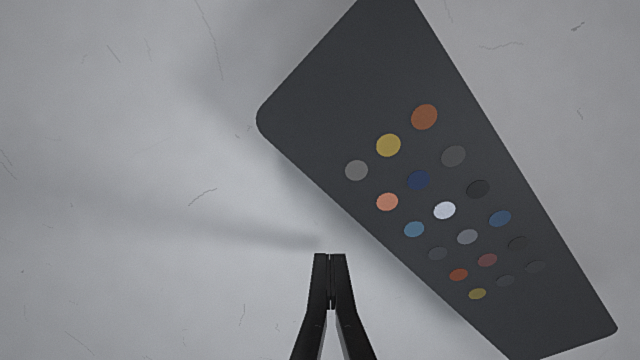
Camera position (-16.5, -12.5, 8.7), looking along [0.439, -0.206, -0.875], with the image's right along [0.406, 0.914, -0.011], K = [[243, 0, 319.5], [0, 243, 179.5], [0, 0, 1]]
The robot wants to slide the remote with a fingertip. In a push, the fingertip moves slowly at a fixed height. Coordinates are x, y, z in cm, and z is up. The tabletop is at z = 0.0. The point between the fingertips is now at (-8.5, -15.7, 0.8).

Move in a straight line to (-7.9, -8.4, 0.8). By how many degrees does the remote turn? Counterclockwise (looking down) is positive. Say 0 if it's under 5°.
-12
